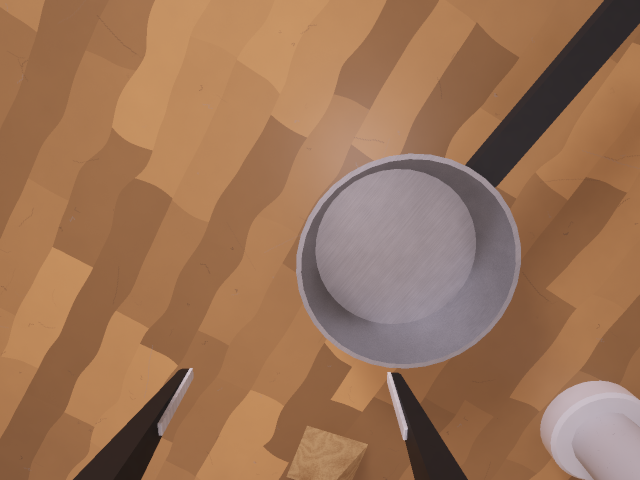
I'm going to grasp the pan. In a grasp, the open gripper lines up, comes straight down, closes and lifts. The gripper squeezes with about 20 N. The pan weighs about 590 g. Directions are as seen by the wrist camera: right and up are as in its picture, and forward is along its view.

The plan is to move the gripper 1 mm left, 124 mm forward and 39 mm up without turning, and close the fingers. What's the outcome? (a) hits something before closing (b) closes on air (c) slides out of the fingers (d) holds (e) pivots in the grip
e
